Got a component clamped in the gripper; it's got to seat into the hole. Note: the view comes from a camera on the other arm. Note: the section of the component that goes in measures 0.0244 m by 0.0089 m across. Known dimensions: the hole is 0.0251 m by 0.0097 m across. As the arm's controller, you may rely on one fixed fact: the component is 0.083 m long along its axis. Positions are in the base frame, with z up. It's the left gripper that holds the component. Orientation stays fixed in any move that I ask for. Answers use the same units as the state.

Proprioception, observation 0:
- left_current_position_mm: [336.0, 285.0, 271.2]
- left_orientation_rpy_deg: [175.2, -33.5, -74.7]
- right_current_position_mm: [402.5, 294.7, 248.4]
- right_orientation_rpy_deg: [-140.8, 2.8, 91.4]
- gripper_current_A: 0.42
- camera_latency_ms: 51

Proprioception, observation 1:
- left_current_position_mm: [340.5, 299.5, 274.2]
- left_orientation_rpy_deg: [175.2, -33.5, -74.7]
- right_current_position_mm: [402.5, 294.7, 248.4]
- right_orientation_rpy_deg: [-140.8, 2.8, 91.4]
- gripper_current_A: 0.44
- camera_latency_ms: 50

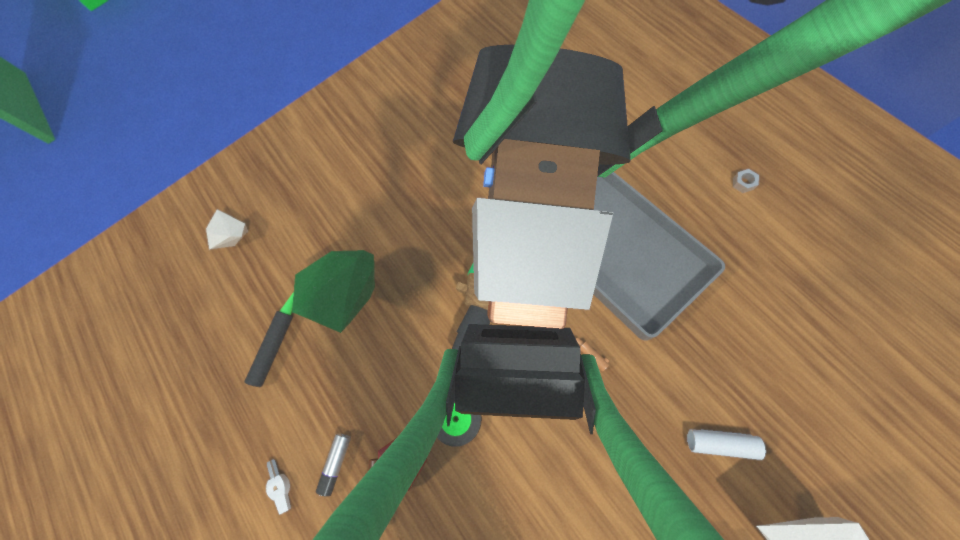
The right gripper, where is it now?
[402.5, 294.7, 248.4]
